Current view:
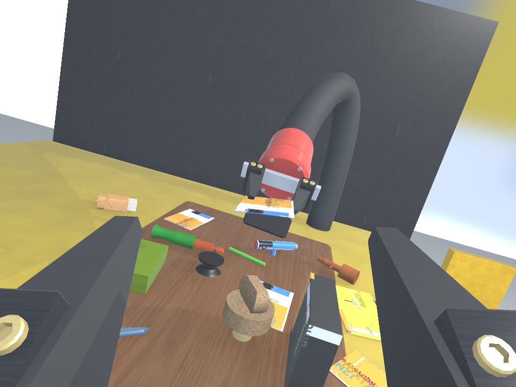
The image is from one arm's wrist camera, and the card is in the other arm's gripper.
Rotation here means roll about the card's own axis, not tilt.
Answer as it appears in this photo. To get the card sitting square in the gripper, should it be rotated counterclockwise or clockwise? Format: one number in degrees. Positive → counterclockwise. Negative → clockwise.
-12
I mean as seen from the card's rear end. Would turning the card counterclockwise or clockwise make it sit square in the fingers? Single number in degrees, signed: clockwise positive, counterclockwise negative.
-12
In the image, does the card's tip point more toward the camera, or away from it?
Toward
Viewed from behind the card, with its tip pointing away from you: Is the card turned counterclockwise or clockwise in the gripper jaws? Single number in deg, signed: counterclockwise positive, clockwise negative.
-12
